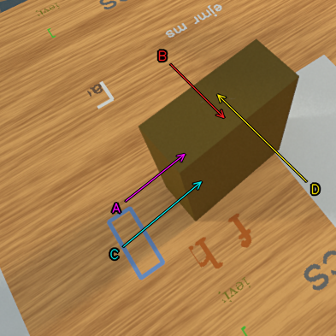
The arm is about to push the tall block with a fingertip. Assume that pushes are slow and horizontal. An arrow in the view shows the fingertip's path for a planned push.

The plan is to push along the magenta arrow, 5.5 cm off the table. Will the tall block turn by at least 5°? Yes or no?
No
